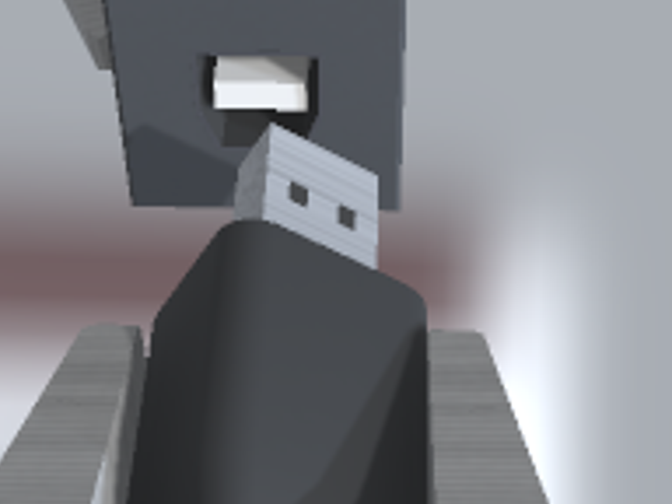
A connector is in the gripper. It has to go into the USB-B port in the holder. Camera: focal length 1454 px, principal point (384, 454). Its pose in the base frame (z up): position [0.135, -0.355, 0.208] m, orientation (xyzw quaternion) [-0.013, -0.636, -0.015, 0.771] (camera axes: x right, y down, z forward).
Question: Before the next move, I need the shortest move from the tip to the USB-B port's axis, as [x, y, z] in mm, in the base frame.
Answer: [-0.5, -0.1, -3.0]

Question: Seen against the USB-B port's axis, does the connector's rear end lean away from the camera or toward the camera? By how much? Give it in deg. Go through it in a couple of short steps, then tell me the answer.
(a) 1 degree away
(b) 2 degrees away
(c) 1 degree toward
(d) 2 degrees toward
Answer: Tip at (297, 183)
20 mm back along its center line: (282, 412)
If it were straight, that would be at (281, 402)
The difference has a component of 10.0 px away from the camera
At about 11.93 px/mm, that's 10.0 / 11.93 = 0.8 mm
Its rear end leans asin(0.8 / 20) = 2° that way, so its tip points toward the camera
Answer: b

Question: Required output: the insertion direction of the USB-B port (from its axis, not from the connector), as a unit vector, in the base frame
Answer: [-0.68, -0.72, 0.13]

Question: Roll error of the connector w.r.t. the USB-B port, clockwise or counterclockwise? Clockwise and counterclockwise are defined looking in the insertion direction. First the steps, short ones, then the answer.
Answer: Across its tip, its midline runs from (244, 158) to (349, 208)
Matched to the USB-B port, that would run from (237, 182) to (358, 184)
So it's rolled about 32° clockwise
Answer: clockwise

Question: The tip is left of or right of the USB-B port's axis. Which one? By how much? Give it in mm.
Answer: right, 3.1 mm
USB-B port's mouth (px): (259, 102)
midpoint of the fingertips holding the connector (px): (285, 349)
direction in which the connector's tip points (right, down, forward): [0.01, -0.78, 0.63]
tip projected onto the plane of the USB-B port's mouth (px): (303, 104)
